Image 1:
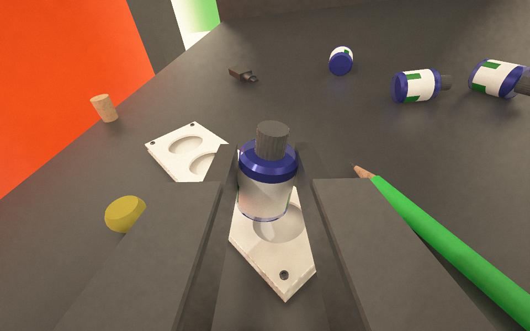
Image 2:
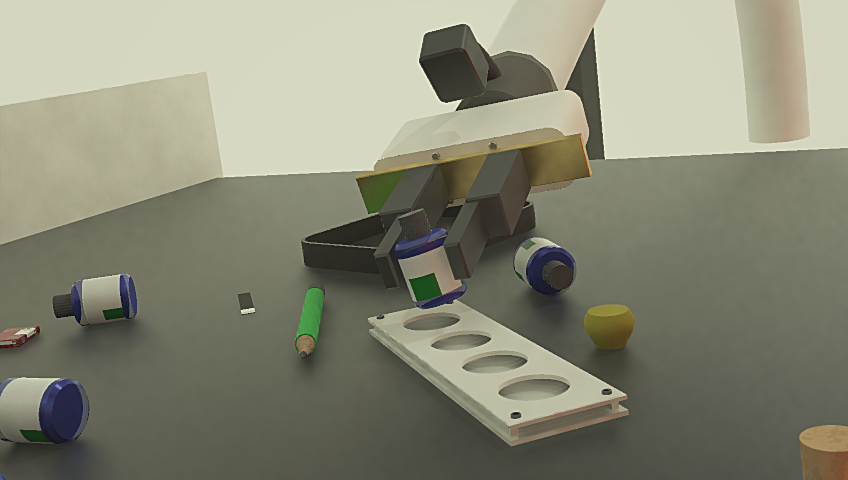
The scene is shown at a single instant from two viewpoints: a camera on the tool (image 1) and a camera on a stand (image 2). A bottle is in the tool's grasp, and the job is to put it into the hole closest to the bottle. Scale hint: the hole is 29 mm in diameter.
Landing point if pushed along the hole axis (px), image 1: [264, 218]
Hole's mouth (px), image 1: [278, 219]
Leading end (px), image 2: [442, 300]
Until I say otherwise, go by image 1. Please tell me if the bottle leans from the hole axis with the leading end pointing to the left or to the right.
Left
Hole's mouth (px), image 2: [431, 321]
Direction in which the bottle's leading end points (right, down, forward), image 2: [0.34, 0.93, 0.12]
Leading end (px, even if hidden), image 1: [261, 203]
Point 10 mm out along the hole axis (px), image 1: [277, 207]
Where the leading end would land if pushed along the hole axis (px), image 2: [445, 322]
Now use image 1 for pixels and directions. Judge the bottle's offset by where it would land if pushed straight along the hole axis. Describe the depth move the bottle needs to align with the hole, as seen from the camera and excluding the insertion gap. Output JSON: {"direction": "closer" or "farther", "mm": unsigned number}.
{"direction": "closer", "mm": 2.9}
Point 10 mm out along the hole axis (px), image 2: [429, 302]
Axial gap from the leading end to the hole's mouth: 11.4 mm
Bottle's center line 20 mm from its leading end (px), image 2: [428, 262]
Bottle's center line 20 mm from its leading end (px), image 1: [266, 174]
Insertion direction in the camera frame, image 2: [0.12, 0.97, 0.21]
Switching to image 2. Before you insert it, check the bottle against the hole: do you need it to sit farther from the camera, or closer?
Farther
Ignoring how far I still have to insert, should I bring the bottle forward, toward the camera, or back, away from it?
I should bring it back.
